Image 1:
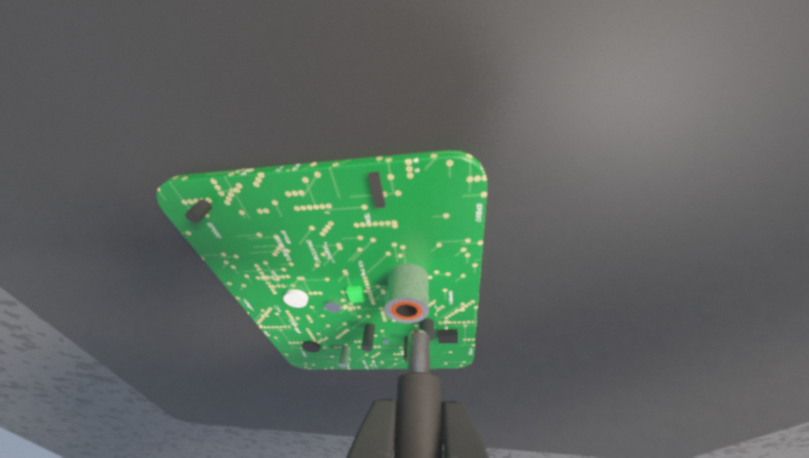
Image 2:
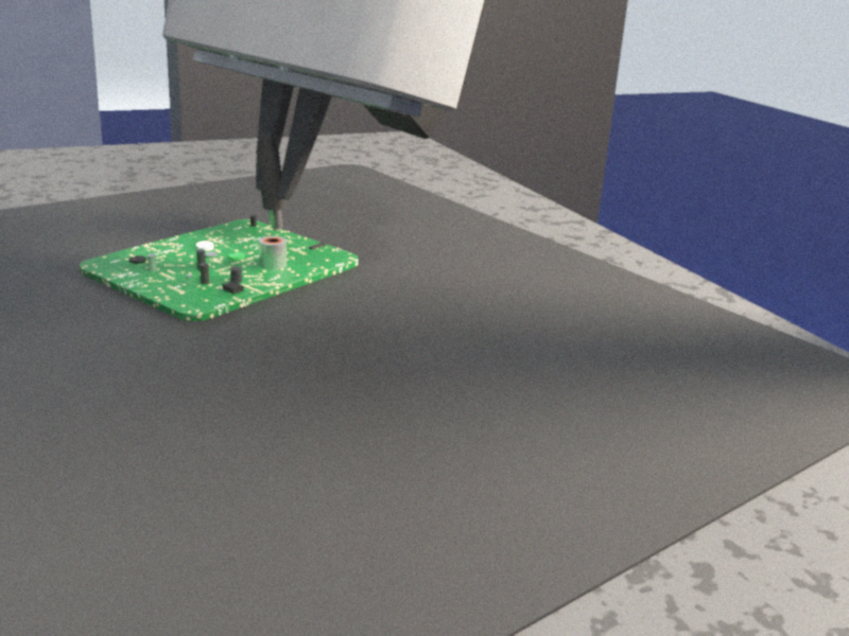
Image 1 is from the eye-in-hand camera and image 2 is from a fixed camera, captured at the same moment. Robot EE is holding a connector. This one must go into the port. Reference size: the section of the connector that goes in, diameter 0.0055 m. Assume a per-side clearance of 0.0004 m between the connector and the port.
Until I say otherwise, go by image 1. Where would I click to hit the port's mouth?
[406, 310]

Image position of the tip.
[418, 333]

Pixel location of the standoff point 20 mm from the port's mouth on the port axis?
[403, 387]

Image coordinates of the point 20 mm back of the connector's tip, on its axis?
[418, 425]

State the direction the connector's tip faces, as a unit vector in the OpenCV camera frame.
[0.04, -0.74, 0.67]

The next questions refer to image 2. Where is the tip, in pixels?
[276, 229]

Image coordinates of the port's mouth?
[272, 240]

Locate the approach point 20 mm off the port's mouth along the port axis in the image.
[272, 198]

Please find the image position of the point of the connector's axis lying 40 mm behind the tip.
[266, 143]

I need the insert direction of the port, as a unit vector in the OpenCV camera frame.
[-0.06, 0.92, 0.40]

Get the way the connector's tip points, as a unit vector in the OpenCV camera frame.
[0.03, 0.87, 0.48]

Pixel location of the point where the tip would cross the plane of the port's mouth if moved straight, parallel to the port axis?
[277, 242]

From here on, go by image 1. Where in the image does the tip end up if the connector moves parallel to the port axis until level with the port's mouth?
[419, 311]

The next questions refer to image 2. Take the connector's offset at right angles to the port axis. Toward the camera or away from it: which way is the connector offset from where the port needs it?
Toward

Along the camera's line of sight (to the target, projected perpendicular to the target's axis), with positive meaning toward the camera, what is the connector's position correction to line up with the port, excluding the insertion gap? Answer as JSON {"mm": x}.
{"mm": -3}

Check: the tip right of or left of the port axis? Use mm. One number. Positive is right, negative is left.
2

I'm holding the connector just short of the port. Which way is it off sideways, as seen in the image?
Right.

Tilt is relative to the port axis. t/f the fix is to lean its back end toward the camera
false

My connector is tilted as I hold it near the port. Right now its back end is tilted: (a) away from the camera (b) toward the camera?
b

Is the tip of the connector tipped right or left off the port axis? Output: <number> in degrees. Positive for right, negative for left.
5.9

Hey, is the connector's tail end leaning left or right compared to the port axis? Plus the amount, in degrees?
Left, 5.9°

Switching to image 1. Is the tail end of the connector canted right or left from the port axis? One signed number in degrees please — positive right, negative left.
0.2

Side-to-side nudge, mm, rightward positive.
-3 mm
